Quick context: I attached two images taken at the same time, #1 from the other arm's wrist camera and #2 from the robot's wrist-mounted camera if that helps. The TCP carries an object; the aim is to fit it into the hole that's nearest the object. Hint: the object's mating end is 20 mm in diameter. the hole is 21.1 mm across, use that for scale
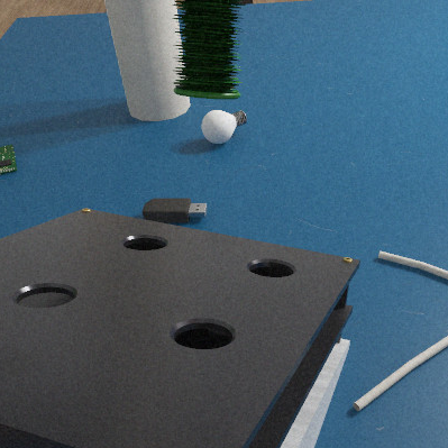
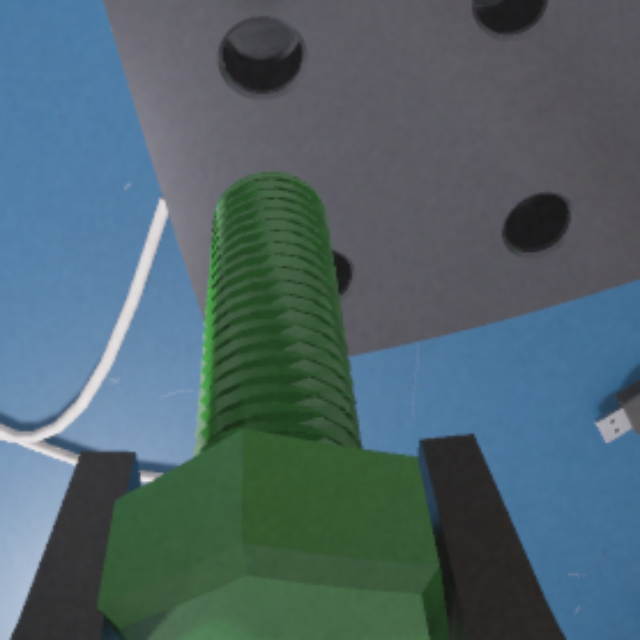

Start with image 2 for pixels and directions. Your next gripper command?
It's lined up and straight, so guide it straight in.
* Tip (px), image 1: (207, 95)
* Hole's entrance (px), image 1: (203, 332)
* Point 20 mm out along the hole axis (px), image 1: (204, 281)
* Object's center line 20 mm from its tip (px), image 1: (208, 15)
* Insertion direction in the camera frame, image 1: [-0.08, 0.88, 0.47]
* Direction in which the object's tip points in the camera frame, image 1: [-0.08, 0.88, 0.47]
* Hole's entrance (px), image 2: (262, 59)
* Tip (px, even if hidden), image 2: (269, 217)
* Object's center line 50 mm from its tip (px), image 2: (277, 424)
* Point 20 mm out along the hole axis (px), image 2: (264, 88)
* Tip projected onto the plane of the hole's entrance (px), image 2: (262, 59)
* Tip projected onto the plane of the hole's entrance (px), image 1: (203, 333)
